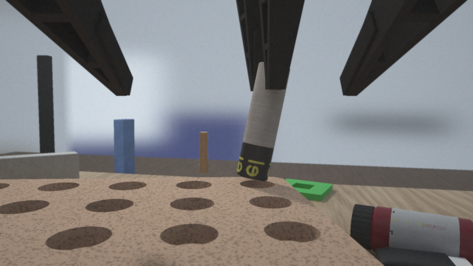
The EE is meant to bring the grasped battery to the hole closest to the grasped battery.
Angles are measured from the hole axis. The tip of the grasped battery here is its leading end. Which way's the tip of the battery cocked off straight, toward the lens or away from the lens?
Toward

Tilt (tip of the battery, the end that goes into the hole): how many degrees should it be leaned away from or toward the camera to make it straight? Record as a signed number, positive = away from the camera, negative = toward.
4°

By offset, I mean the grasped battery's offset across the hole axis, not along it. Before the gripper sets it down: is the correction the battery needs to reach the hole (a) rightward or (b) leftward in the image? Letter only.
a

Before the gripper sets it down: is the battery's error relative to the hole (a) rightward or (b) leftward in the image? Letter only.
b

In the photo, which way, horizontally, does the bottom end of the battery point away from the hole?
Left

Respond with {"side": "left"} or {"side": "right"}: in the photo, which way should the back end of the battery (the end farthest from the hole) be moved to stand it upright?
{"side": "left"}
